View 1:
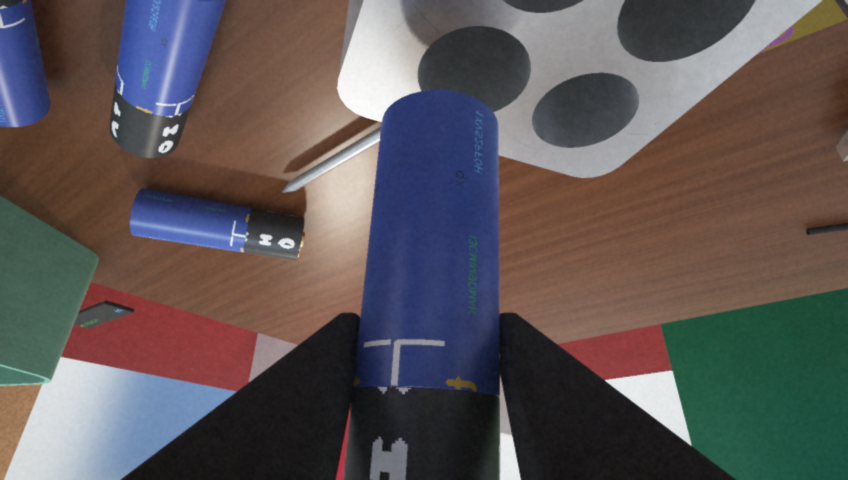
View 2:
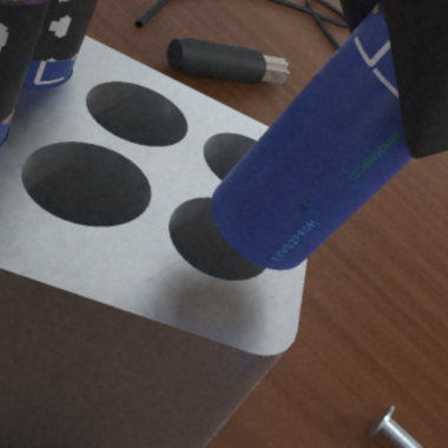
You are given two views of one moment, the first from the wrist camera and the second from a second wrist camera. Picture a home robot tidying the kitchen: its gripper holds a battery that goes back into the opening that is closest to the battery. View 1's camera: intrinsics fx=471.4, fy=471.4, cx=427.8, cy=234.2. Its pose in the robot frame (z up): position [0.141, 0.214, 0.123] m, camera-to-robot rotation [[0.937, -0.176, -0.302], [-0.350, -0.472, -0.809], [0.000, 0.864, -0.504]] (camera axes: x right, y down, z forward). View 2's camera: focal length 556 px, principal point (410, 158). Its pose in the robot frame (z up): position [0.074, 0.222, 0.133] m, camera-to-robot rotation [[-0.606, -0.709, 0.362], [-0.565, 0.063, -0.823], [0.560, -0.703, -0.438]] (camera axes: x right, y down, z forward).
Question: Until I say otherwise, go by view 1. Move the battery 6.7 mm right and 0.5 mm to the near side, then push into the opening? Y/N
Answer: No. Tilt the battery's rear end 3.6 deg right and 7.4 deg to the near side, pivoting on its tip. Then make that move, and guide it straight in.
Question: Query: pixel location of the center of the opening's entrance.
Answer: (473, 75)
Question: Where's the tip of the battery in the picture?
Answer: (439, 126)
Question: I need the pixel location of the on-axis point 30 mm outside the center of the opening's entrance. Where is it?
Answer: (482, 206)
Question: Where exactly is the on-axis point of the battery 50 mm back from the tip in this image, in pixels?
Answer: (424, 424)
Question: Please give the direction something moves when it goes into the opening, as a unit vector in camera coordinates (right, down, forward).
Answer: [0.00, -0.86, 0.50]
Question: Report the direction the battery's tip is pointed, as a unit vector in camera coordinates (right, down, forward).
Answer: [0.05, -0.92, 0.38]
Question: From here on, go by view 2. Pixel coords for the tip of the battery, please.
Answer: (261, 223)
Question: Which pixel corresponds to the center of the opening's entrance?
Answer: (223, 236)
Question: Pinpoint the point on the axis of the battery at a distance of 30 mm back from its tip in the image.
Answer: (364, 116)
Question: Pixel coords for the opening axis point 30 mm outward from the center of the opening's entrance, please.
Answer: (292, 128)
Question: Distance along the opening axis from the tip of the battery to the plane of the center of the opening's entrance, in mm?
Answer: 12.0 mm
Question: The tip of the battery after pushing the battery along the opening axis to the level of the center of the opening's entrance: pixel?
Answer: (234, 263)
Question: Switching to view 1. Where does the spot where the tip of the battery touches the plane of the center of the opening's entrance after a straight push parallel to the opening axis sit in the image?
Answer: (438, 80)
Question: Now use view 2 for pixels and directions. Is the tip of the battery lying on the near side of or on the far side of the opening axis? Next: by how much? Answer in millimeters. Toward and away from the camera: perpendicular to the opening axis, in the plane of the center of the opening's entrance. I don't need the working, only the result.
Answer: Near side, 4.9 mm
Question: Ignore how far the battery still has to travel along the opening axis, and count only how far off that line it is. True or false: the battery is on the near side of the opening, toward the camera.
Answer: True
